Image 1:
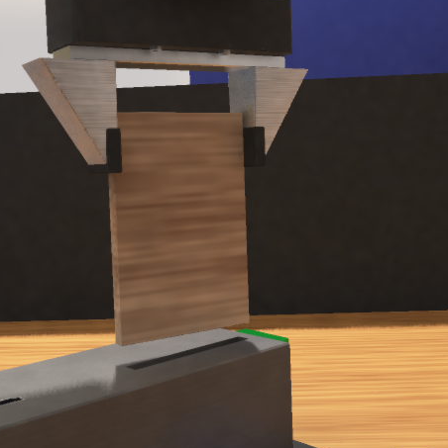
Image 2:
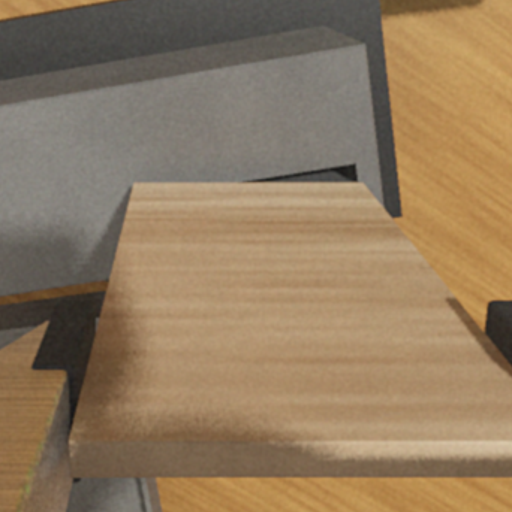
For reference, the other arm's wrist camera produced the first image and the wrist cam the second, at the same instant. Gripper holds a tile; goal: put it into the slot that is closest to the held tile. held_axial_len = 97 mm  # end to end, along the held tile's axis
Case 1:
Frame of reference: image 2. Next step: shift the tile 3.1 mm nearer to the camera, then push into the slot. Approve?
No. That move goes the wrong way. Roll the tile 10° anticlockwise, as seen from its rear end. Move the tile 3.1 mm further from the camera. Then guide it straight in.
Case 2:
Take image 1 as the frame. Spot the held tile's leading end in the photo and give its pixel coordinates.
(185, 332)
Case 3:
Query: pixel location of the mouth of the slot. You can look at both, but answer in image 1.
(190, 351)
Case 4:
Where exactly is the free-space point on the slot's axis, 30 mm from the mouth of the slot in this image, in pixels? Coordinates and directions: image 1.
(188, 284)
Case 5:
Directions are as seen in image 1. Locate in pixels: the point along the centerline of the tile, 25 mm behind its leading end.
(183, 276)
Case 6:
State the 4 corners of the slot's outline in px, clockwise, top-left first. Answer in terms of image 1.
(125, 366), (238, 336), (249, 338), (135, 369)
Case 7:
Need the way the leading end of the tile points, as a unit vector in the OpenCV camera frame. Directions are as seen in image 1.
[0.04, 1.00, 0.05]
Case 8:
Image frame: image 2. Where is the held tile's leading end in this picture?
(248, 191)
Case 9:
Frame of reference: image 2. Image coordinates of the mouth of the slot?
(247, 191)
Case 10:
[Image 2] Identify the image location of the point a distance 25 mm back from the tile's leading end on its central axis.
(258, 228)
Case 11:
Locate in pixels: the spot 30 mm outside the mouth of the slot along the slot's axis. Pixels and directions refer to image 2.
(258, 234)
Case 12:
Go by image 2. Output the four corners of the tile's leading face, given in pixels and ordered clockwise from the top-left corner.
(134, 182), (362, 182), (361, 201), (134, 201)
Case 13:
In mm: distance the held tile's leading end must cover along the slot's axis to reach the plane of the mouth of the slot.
8.0 mm
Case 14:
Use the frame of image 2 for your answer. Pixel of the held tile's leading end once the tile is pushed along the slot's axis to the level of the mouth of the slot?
(245, 182)
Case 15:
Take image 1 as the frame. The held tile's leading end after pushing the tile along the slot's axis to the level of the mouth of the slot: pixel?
(186, 350)
